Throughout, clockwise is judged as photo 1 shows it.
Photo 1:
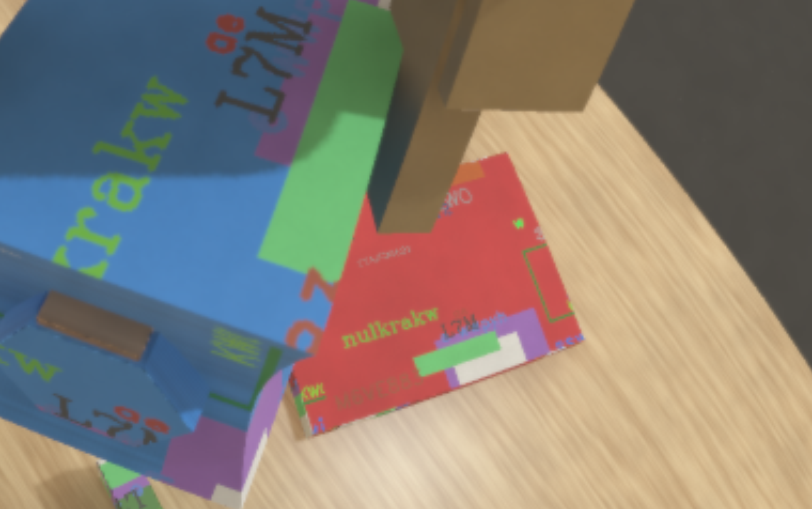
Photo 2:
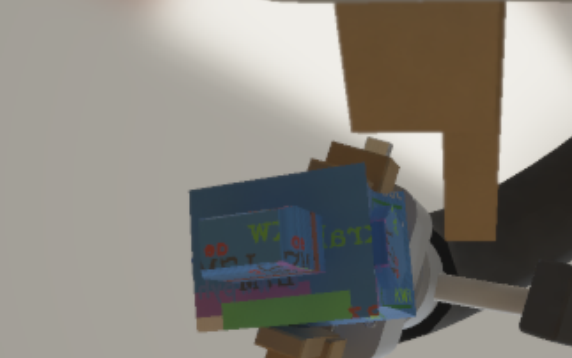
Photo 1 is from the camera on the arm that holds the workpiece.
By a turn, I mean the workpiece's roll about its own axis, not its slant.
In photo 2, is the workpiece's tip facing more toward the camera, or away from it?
Toward
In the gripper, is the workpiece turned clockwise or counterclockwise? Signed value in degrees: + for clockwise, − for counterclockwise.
+23
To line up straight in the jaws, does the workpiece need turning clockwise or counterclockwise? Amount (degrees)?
Counterclockwise, 23°
